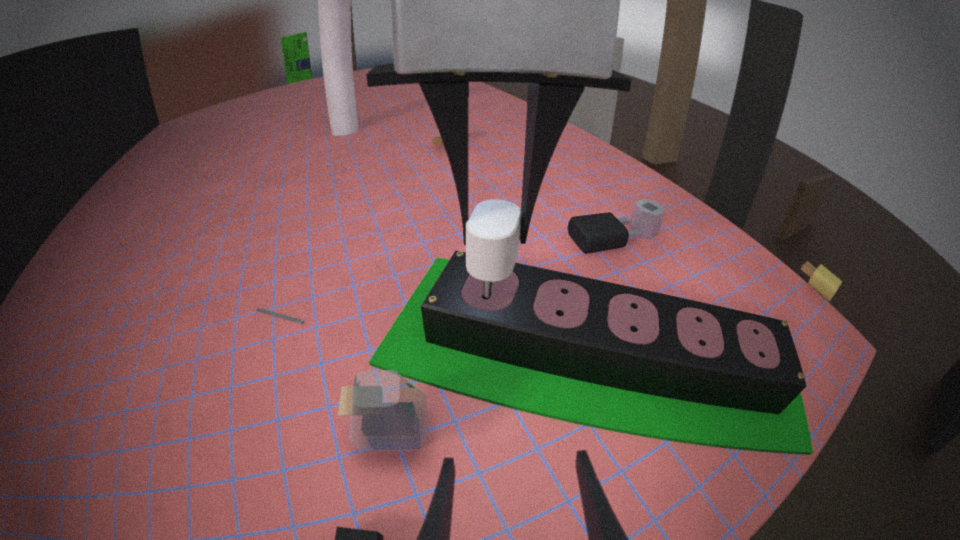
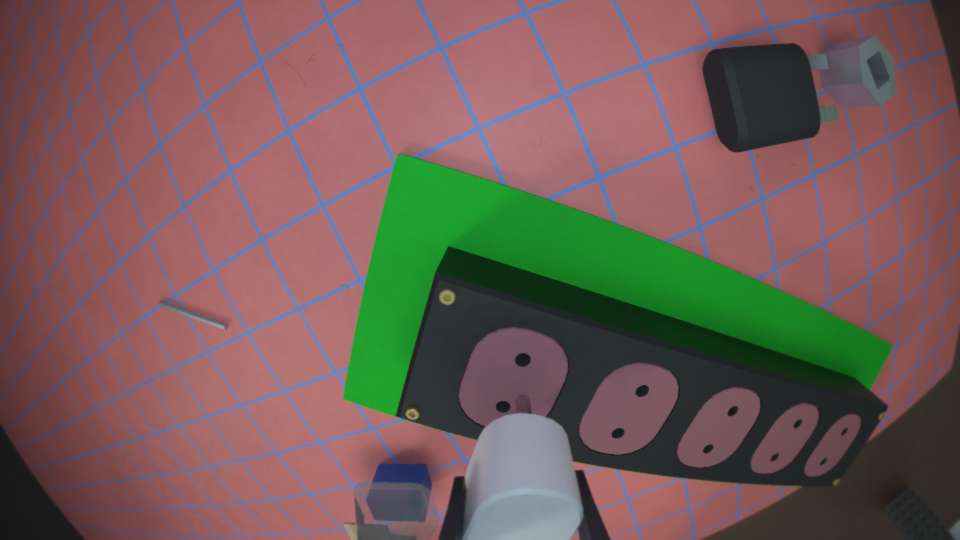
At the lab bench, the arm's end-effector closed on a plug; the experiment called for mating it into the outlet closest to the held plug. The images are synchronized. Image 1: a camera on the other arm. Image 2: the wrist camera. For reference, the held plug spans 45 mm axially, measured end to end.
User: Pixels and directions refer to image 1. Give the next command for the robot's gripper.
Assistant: Turn the plug 2 degrees clockwise, as seen from its rear end. Move the plug 0.5 mm to the left and 8.5 mm away from the viewer. Then push it straight in.
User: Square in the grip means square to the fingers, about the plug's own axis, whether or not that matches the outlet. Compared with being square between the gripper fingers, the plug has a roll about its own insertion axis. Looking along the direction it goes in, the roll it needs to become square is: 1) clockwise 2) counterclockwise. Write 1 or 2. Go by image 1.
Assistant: 2
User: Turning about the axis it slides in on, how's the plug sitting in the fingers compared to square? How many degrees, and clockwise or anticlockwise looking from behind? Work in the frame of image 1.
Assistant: 19 degrees clockwise
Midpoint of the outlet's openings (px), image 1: [490, 286]
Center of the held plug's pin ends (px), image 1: [491, 283]
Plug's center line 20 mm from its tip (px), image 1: [493, 256]
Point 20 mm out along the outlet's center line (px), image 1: [491, 259]
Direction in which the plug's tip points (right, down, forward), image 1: [-0.01, 0.76, 0.65]
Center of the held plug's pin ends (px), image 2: [513, 422]
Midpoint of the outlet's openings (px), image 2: [512, 384]
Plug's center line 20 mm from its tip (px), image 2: [515, 467]
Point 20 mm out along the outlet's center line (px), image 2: [514, 422]
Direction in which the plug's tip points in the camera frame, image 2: [0.03, -0.30, 0.95]
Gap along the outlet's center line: 9.4 mm
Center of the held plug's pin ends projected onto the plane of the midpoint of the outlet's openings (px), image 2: [512, 405]
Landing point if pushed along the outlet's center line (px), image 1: [491, 295]
